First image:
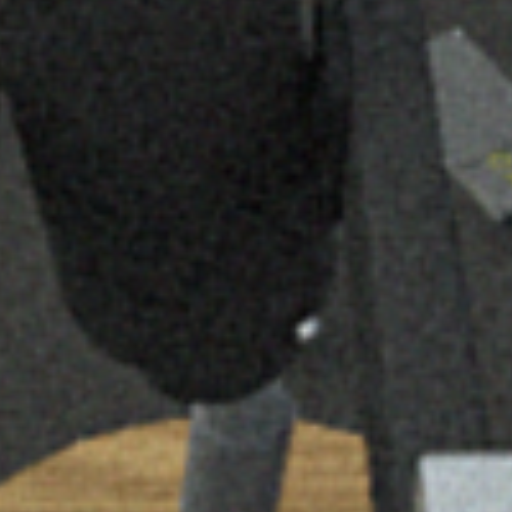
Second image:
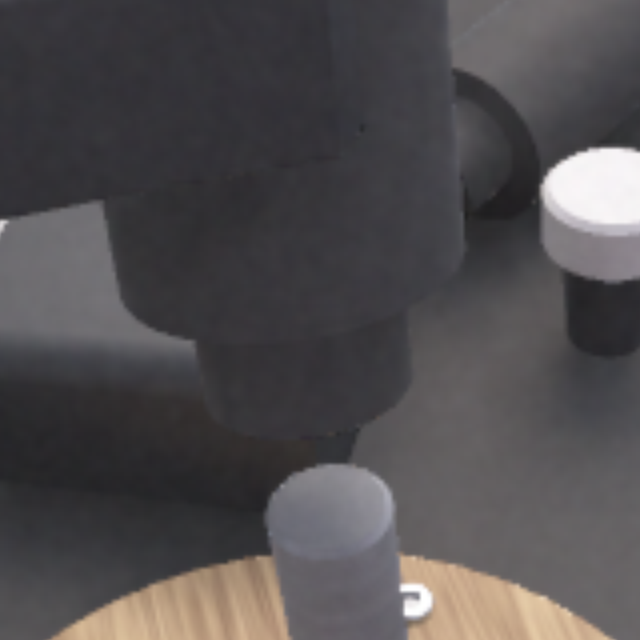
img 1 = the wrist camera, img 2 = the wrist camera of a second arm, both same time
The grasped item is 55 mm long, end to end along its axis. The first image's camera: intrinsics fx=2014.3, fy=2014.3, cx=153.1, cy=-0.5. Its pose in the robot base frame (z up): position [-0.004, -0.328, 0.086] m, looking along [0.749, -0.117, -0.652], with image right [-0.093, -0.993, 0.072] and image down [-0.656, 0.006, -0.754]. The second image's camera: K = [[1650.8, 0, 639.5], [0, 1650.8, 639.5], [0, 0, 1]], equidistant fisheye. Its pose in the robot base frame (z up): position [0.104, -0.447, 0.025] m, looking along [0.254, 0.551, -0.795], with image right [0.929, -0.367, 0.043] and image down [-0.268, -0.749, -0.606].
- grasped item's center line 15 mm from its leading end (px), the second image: (284, 205)

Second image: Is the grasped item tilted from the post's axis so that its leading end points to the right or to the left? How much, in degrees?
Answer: 0°
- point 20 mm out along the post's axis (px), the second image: (301, 313)
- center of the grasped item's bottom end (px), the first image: (217, 339)
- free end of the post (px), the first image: (245, 404)
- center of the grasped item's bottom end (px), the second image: (308, 386)
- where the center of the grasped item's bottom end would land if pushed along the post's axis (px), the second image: (321, 472)

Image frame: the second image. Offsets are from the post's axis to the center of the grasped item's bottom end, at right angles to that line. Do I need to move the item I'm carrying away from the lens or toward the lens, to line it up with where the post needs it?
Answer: I need to move it toward the lens.

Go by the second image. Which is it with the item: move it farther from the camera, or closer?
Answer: Move it closer to the camera, 3.7 mm.
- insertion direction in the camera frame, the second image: [-0.04, 0.61, 0.79]
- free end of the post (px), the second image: (328, 505)
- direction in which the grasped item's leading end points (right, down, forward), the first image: [0.17, 0.75, 0.64]
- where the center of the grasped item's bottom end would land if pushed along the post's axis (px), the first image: (207, 403)
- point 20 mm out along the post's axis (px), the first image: (268, 267)

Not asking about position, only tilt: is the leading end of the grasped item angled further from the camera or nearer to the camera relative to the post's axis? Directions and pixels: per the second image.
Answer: nearer

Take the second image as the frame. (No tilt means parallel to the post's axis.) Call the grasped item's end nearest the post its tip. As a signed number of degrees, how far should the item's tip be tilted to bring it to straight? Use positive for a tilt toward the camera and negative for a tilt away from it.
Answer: -14°
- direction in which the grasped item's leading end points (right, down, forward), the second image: [0.02, 0.77, 0.64]
